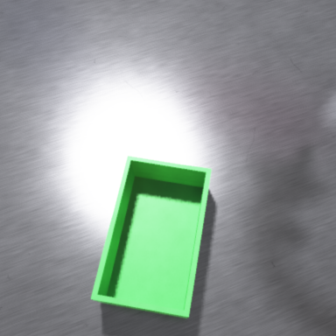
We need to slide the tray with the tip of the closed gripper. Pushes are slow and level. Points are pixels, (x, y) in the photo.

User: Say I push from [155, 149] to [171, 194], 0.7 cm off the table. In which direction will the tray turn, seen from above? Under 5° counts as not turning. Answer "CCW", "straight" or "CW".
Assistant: CW
